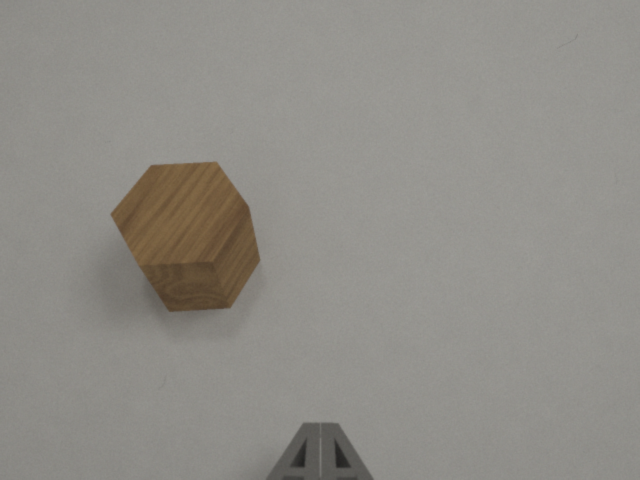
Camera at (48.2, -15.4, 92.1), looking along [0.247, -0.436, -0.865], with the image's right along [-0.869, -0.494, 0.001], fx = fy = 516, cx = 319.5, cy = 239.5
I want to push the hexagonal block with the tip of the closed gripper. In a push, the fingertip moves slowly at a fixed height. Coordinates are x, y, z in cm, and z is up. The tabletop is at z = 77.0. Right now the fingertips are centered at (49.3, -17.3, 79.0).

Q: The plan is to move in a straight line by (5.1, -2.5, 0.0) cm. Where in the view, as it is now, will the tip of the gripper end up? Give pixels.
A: (208, 261)

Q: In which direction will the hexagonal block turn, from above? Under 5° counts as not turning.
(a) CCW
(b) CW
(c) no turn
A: c
